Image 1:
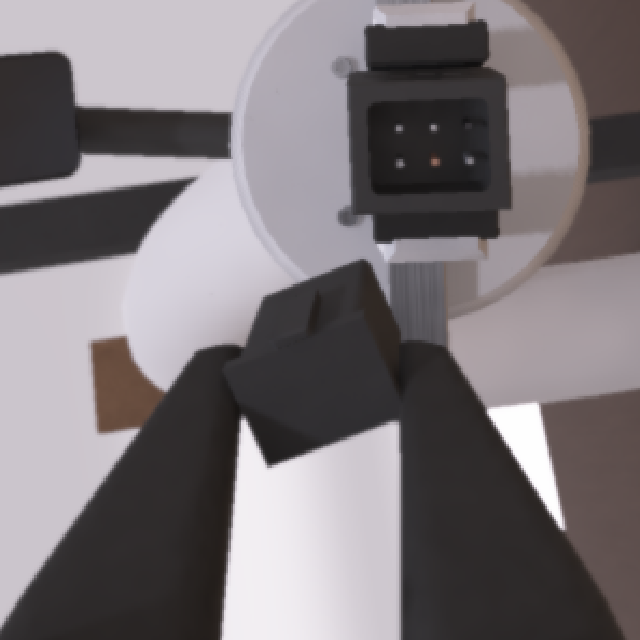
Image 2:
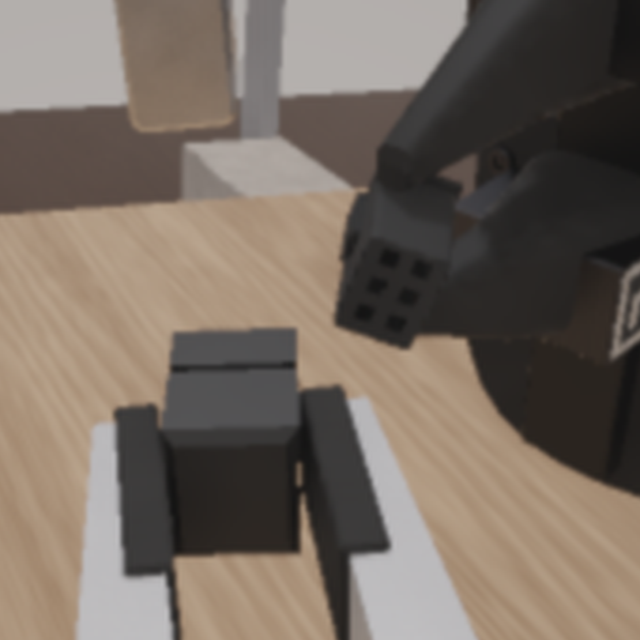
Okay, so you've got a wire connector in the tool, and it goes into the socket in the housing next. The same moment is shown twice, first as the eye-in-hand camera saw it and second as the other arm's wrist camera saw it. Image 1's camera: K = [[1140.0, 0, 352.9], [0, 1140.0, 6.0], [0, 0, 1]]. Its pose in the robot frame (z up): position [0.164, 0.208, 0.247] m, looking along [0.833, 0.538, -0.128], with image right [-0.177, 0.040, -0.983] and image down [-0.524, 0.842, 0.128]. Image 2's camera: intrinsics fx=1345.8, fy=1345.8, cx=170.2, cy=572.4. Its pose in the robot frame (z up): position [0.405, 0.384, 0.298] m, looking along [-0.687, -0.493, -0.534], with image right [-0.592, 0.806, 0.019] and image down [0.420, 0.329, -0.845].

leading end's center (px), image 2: [390, 296]
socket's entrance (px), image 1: [429, 146]
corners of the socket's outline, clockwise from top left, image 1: [366, 102], [487, 97], [491, 191], [370, 195]
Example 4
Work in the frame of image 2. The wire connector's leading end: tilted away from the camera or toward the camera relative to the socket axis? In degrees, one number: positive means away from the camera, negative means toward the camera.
+3
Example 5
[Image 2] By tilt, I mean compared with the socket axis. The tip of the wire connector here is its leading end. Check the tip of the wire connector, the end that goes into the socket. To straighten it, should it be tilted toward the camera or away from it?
Toward the camera
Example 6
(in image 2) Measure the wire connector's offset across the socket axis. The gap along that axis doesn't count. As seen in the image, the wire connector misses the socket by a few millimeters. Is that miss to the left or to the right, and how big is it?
To the right, 19.9 mm
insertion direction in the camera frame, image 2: [-0.06, 0.65, -0.76]
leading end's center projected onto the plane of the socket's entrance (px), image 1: [331, 314]
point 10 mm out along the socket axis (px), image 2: [239, 351]
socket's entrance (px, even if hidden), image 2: [238, 391]
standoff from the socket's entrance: 1.2 mm
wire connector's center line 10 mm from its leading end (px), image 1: [323, 353]
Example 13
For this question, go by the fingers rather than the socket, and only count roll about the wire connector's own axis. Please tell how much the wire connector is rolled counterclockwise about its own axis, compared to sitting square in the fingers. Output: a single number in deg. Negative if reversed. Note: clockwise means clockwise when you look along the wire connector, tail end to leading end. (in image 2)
+20
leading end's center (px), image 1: [330, 317]
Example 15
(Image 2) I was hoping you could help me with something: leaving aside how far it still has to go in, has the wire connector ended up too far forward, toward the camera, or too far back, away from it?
forward
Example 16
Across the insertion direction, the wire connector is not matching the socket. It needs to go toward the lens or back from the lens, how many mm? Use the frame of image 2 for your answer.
Back from the lens, 12.2 mm.
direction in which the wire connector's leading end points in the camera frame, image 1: [0.06, -0.13, 0.99]
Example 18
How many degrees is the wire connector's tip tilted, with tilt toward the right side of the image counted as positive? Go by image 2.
-7°
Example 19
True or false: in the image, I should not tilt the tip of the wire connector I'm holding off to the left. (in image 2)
True
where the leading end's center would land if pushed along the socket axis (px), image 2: [391, 301]
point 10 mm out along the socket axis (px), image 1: [433, 158]
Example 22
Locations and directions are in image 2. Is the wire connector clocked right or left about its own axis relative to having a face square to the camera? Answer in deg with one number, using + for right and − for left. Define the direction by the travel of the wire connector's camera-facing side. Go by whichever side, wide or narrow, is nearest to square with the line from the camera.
+16
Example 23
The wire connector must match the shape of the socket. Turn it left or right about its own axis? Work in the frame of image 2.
left
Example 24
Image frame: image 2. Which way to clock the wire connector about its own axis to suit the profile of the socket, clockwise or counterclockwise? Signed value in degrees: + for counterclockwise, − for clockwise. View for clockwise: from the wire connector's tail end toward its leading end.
-20
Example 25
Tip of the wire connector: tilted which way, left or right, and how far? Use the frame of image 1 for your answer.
3° to the right
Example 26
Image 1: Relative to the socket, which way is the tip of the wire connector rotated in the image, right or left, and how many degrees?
Right, 3 degrees
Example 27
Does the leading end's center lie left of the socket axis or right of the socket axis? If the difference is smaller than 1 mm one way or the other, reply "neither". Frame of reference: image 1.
left
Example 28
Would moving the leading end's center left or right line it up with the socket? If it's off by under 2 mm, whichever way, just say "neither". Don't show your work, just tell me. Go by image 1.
right
